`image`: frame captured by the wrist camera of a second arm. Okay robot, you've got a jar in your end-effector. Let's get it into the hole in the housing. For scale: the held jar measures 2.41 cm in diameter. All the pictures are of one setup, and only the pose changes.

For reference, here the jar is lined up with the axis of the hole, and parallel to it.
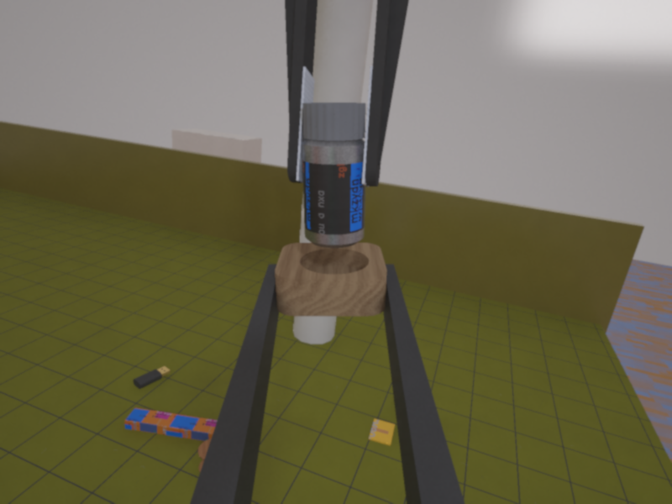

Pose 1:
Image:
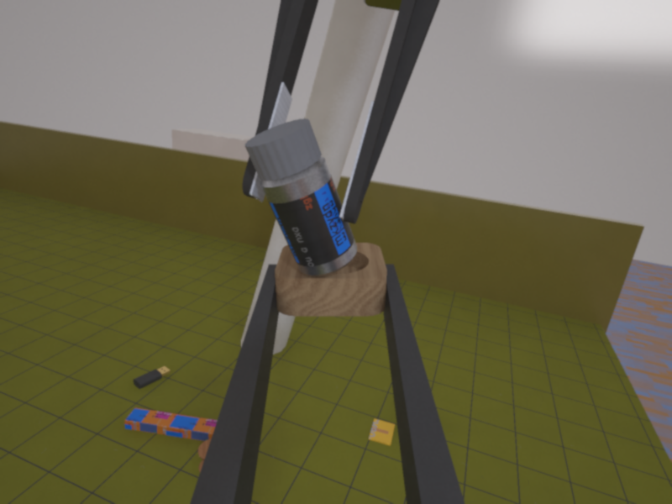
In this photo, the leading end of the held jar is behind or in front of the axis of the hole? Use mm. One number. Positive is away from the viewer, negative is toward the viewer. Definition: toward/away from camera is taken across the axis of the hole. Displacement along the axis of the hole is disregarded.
-9.9

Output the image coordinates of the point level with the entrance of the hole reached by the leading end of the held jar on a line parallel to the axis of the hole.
(329, 269)

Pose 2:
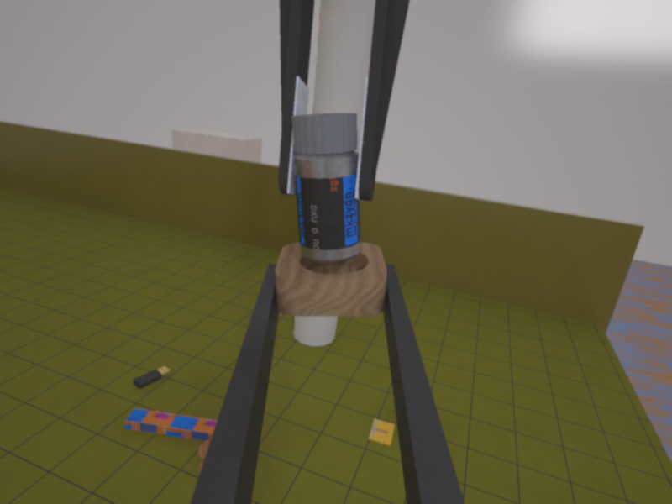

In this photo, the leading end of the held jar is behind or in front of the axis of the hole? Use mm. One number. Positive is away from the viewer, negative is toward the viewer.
-6.6

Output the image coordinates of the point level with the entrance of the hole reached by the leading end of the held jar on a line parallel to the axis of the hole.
(330, 266)

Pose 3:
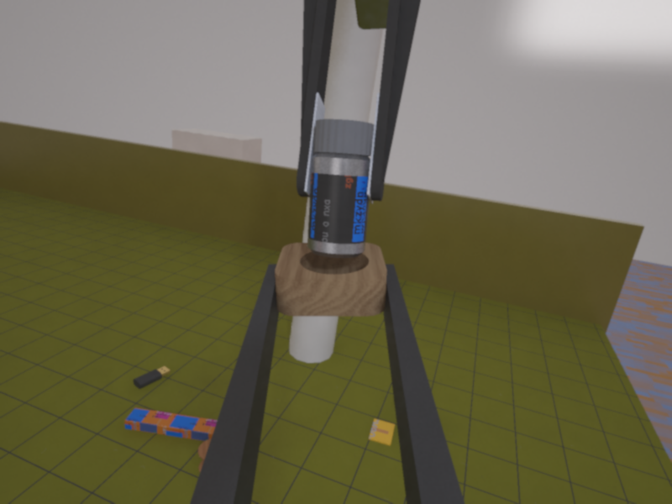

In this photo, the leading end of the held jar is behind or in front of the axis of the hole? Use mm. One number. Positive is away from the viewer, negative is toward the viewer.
2.5

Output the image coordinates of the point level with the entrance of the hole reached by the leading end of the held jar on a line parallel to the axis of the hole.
(335, 258)

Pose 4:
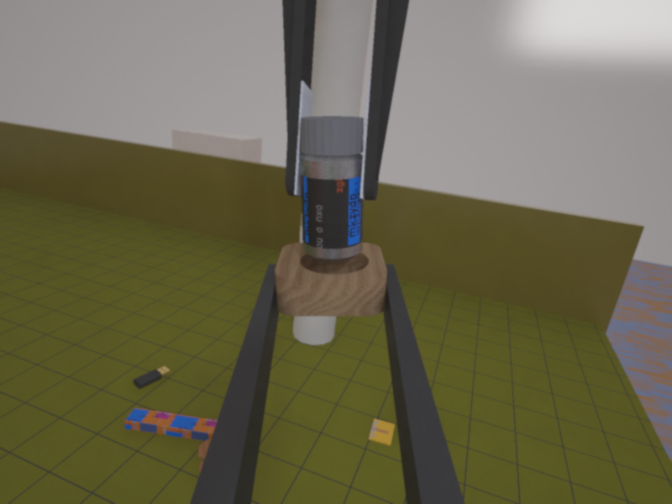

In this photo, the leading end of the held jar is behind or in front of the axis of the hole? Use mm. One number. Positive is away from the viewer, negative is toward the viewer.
-1.9

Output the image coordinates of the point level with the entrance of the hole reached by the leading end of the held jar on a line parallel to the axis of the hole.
(332, 262)

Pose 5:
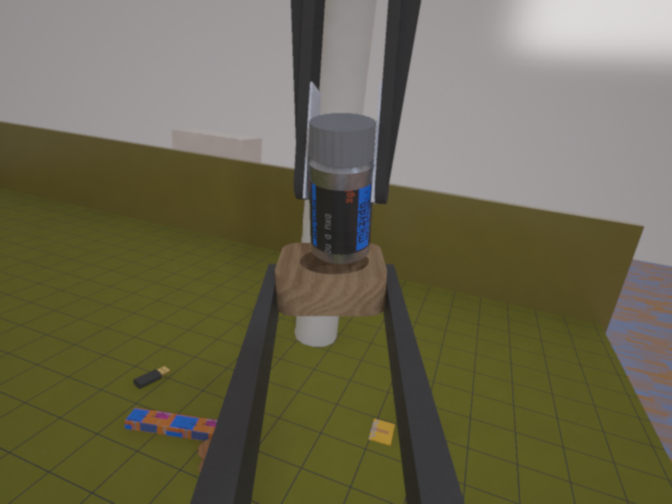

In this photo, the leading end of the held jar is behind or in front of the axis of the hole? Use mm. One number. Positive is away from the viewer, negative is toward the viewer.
-1.3

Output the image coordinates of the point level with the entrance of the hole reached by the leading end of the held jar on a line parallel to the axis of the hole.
(340, 261)

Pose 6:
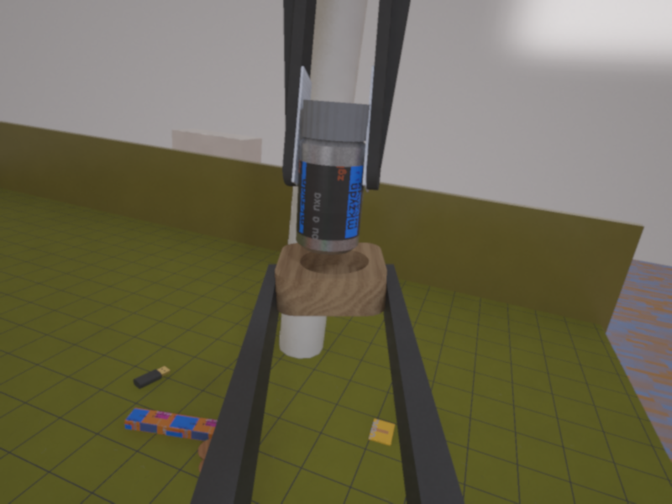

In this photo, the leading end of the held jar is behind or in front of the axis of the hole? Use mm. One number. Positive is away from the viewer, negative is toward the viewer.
-9.2

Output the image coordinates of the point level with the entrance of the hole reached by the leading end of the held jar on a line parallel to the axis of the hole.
(327, 269)
